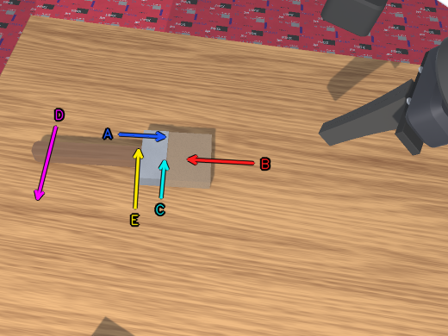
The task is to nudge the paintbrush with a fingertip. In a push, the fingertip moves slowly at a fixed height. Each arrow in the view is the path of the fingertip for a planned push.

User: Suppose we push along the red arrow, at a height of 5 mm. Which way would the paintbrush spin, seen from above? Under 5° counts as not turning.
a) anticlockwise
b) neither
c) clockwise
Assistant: b

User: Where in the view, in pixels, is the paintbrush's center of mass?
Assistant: [144, 157]

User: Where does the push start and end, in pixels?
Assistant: From [253, 163] to [188, 159]
